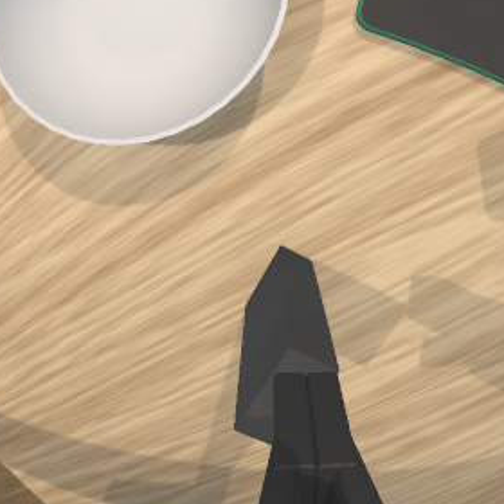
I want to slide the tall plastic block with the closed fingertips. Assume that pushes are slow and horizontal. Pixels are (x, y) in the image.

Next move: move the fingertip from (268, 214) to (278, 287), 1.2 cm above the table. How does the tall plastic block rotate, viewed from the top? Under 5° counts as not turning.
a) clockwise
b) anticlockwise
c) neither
a
